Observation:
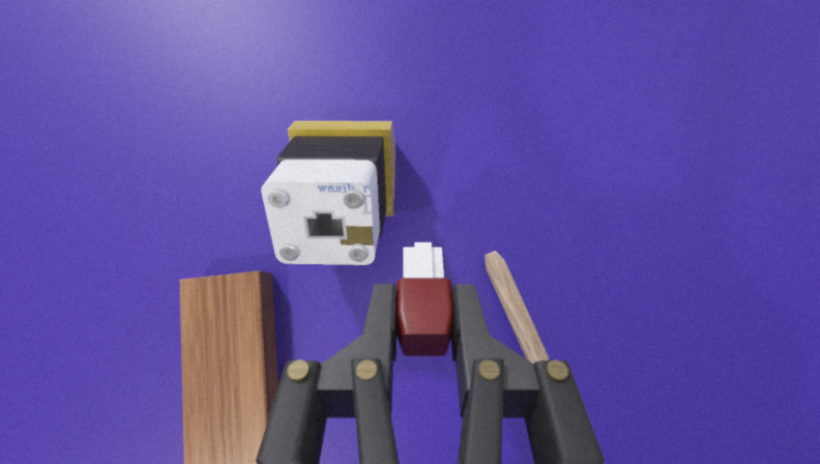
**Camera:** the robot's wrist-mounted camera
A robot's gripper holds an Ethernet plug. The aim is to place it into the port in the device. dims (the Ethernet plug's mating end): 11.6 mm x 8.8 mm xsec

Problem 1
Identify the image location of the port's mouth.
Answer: [325, 227]
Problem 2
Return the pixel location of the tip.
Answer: [422, 253]
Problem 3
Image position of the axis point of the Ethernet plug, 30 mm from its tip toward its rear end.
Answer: [424, 337]
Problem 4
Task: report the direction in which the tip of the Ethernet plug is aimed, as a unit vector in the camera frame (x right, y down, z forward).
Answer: [0.00, -0.72, 0.69]
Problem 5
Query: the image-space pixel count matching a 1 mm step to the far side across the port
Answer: 2.5
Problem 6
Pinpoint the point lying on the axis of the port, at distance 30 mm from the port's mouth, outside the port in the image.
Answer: [303, 283]
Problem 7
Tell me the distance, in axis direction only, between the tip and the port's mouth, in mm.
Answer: 11.1 mm
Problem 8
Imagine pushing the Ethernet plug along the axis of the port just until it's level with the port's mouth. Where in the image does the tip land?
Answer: [422, 235]
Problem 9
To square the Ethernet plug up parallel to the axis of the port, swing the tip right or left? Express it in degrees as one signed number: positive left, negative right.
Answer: -5
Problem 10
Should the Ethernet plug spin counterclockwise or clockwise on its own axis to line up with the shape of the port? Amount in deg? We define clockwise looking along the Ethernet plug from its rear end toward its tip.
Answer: counterclockwise, 1 deg
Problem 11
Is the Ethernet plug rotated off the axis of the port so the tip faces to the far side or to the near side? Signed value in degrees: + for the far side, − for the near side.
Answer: -13
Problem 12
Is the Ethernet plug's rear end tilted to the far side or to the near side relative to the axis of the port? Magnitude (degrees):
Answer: far side, 13 deg
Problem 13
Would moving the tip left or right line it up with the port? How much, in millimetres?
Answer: left, 32.5 mm
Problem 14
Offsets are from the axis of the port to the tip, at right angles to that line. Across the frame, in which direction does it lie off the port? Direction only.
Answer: right
